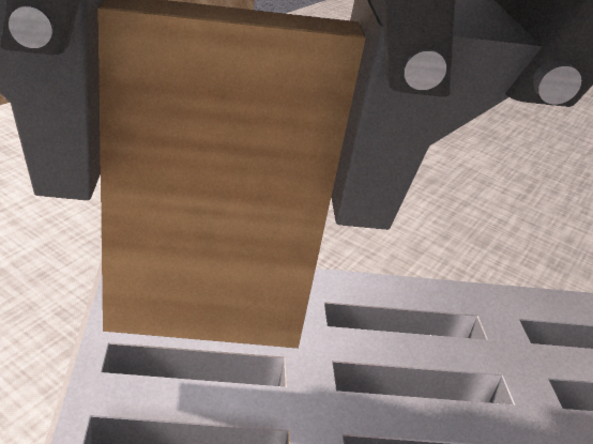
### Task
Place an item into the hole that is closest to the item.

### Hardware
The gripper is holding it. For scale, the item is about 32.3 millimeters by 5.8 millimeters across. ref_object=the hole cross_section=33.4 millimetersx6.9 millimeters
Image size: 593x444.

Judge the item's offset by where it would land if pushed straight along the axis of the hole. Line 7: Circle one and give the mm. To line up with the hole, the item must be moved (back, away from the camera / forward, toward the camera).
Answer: Back, away from the camera, 4.4 mm
